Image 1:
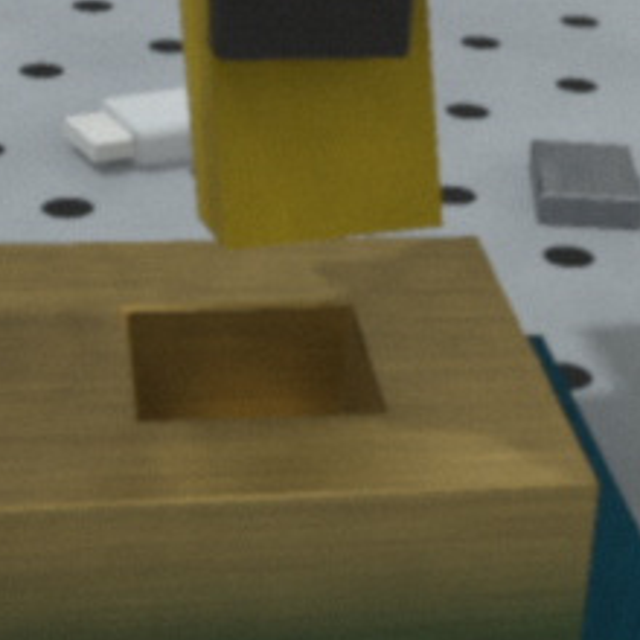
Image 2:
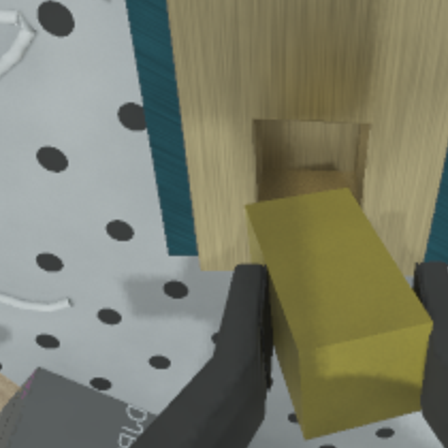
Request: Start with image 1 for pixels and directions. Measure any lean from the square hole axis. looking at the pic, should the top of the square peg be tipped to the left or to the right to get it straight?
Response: right

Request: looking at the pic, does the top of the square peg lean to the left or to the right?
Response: left

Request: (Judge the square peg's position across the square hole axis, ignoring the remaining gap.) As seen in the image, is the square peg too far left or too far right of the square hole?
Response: Too far right

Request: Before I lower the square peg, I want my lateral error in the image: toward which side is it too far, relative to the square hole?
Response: The right.

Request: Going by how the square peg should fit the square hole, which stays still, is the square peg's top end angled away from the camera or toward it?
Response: The top end is angled 15 degrees away from the camera.

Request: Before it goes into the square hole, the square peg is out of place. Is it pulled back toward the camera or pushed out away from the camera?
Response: Pulled back

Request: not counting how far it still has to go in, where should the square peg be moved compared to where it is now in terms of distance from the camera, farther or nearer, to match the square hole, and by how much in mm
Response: farther, 2 mm

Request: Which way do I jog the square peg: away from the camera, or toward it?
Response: away
